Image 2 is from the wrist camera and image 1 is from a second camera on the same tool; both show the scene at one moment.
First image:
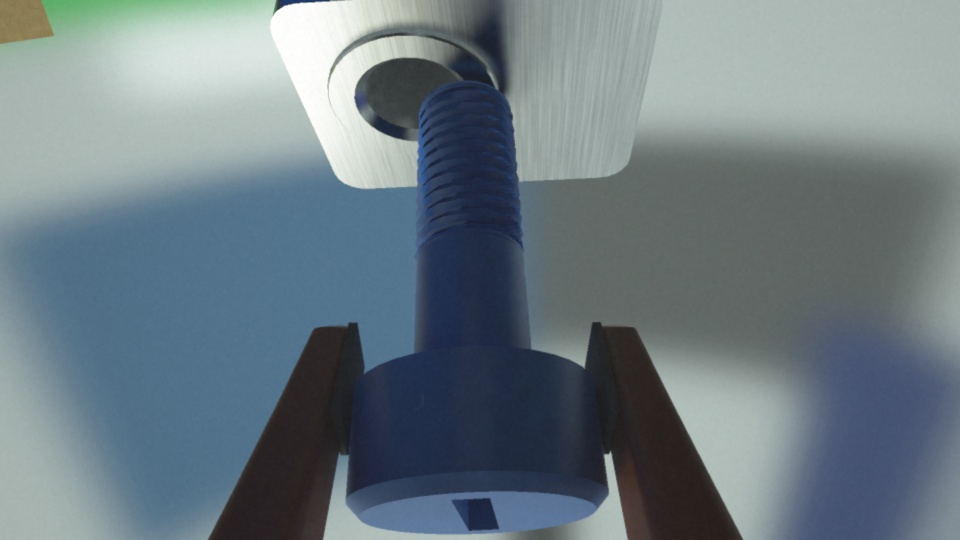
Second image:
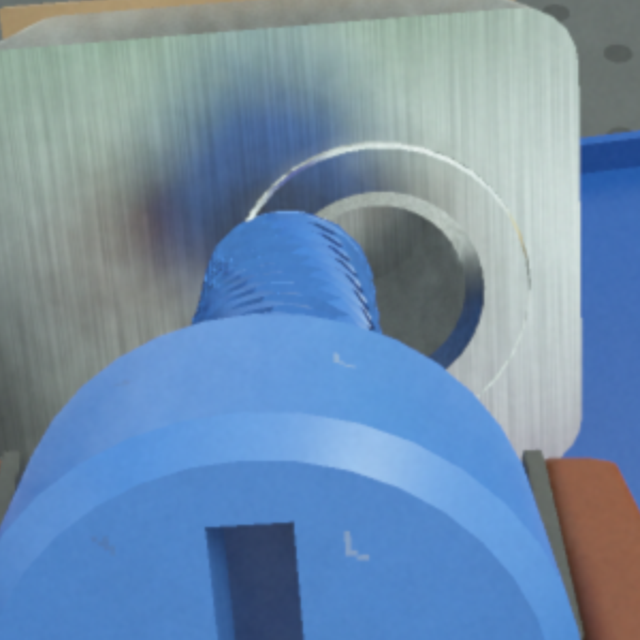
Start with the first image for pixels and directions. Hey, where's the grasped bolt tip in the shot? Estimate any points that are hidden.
(465,114)
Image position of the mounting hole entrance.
(414,102)
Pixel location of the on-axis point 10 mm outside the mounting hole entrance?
(411,140)
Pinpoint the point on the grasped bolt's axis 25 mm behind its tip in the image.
(468,210)
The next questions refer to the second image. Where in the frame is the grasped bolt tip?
(287,290)
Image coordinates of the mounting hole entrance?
(379,295)
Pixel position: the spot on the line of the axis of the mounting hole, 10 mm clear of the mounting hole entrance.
(386,321)
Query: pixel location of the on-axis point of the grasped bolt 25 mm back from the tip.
(284,371)
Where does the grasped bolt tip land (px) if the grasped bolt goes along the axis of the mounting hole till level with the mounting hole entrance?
(287,285)
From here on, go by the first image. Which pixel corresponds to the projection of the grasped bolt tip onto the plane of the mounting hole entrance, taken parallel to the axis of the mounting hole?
(465,107)
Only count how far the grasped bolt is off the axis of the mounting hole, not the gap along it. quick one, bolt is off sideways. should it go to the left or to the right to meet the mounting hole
to the left
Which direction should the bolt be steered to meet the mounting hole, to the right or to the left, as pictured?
It should be steered to the left.
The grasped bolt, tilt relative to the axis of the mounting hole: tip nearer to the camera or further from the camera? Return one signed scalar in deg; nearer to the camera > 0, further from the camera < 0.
-2.7
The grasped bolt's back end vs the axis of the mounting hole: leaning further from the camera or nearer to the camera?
Nearer
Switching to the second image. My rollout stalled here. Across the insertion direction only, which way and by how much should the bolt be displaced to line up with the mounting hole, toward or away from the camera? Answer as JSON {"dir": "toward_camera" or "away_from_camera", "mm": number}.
{"dir": "away_from_camera", "mm": 3.1}
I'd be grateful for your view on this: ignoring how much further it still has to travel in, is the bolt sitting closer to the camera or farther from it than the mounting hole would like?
closer
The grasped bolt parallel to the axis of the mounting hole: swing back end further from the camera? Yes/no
No
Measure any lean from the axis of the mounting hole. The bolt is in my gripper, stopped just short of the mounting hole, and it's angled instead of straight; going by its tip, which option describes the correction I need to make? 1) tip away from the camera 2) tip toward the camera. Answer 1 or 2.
1
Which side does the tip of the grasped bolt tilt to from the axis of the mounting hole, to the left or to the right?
Right
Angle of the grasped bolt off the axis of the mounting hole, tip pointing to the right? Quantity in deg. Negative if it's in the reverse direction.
2.1
